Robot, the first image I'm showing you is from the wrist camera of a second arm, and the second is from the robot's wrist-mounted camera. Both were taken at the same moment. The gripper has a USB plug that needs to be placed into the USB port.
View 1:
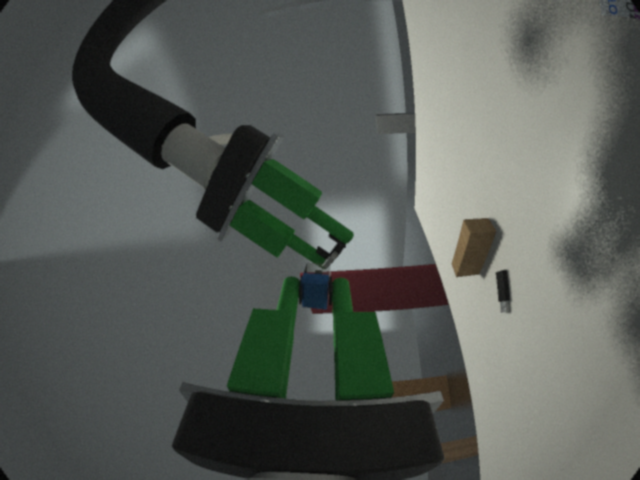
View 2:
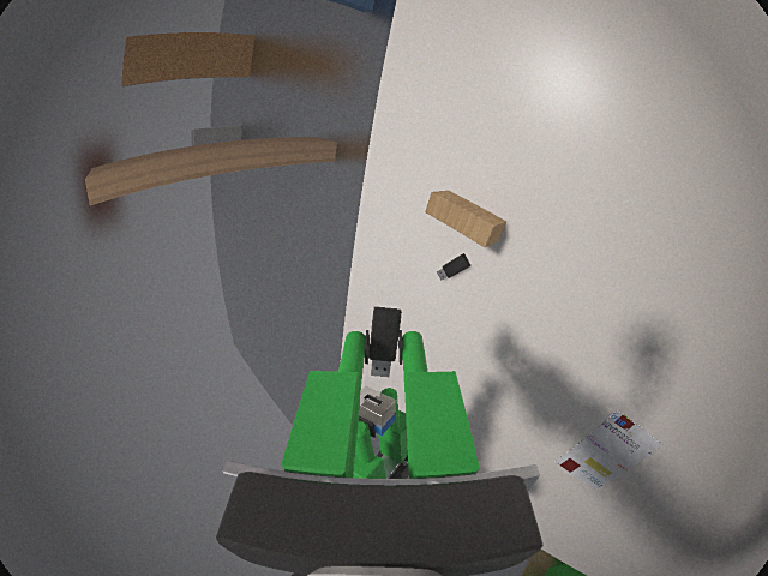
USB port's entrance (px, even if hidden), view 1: (318, 277)
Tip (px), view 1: (328, 262)
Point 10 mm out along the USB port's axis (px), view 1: (320, 270)
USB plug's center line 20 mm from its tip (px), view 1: (335, 252)
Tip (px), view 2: (379, 374)
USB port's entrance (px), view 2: (373, 399)
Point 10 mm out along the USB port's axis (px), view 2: (372, 389)
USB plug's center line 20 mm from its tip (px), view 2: (383, 347)
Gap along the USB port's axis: 20 mm
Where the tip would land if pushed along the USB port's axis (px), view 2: (380, 396)
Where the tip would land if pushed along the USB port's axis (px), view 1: (326, 275)
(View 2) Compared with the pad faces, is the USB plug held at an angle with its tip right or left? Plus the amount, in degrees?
7 deg left
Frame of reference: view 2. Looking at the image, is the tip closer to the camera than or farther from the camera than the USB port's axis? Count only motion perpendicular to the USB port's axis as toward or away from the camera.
Farther
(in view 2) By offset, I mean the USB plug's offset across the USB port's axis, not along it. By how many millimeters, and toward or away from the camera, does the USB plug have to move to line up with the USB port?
3 mm toward the camera.
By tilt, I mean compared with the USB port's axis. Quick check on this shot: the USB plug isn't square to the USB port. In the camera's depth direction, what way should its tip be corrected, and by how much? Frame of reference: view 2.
Away from the camera, 11°
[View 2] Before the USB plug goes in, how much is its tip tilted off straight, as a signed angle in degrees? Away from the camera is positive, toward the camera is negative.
-11°
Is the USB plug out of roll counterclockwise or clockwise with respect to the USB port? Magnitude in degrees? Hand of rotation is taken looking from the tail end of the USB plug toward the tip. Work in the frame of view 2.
33 deg counterclockwise
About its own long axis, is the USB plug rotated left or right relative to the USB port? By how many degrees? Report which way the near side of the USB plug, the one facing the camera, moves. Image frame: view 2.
33 deg right
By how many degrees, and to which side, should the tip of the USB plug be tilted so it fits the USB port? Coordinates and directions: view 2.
7° to the right
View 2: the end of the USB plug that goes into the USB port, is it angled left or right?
left
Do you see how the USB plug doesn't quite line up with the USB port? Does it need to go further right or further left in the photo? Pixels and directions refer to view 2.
It needs to go further left.
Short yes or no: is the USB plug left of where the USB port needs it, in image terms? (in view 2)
No
